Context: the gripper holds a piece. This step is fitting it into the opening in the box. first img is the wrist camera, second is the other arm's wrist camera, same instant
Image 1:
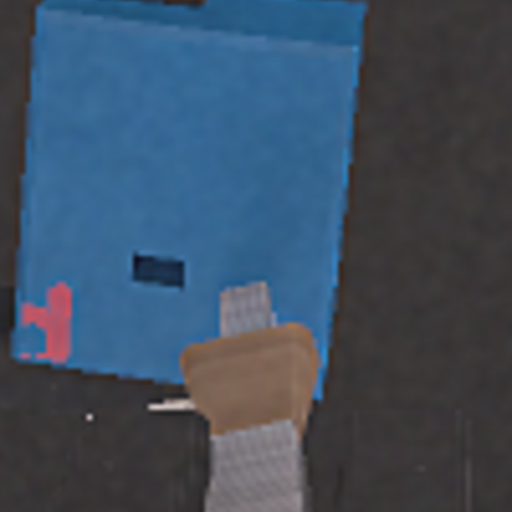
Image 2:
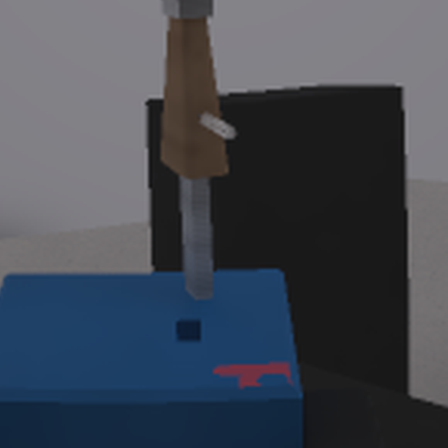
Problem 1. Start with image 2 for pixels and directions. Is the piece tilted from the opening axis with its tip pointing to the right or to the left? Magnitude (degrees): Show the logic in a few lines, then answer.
Tip at [199, 293]
30 mm back along its center line: [186, 5]
If it were straight, that would be at [188, 11]
The difference has a component of 1.2 px to the left
At about 10.43 px/mm, that's 1.2 / 10.43 = 0.1 mm
Its rear end leans asin(0.1 / 30) = 0° that way
So: 0°
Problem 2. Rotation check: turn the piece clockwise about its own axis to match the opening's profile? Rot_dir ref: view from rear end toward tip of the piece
Yes
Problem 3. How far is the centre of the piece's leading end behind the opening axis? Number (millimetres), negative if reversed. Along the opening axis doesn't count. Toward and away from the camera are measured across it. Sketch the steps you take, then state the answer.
Image 2: tip at [199, 293], opening at [188, 330]
Image 1: tip at [246, 296], opening at [158, 271]
Let g be the gap along the axis, d the offset away from image 2's camera, and s the offset to the right in image 2
s ≈ 1.3 mm
In image 2 it looks 3.8 mm out along the axis: 0.87 g + 0.5 d = 3.8
In image 1 it looks 7.1 mm across the axis (right is positive): 0.94 d + 0.33 s = 7.1
Solving: g = 0.3 mm, d = 7.1 mm
So: 7.1
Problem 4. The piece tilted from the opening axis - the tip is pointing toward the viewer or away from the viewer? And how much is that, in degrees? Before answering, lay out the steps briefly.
If it were straight, the piece would be seen about 62° from end-on
It's seen about 69° from end-on
Its rear end leans 69 - 62 = 7° away from the viewer, so its tip points toward the viewer
So: 7° toward
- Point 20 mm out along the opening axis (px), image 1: [115, 365]
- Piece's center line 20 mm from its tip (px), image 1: [251, 396]
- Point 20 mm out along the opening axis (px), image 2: [179, 139]
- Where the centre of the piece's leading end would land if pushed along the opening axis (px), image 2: [199, 296]
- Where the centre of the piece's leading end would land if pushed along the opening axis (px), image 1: [246, 295]
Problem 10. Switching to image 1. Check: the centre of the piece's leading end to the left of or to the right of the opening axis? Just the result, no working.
Right
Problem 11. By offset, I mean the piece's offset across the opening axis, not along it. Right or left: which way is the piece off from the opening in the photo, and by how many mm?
Right, 7.1 mm
